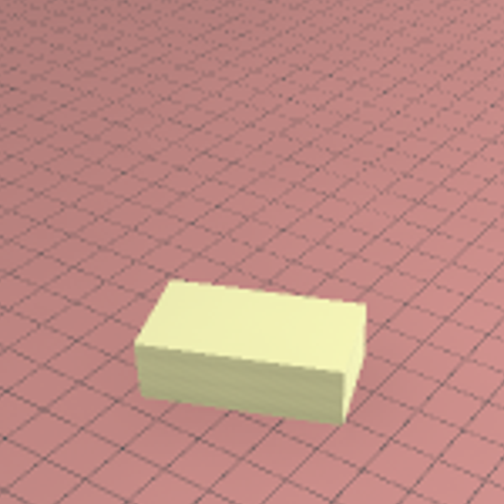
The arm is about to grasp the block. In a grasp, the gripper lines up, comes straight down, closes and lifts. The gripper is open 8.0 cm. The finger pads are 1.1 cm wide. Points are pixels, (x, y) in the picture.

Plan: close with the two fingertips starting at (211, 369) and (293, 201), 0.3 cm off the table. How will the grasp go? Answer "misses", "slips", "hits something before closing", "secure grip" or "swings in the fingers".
hits something before closing
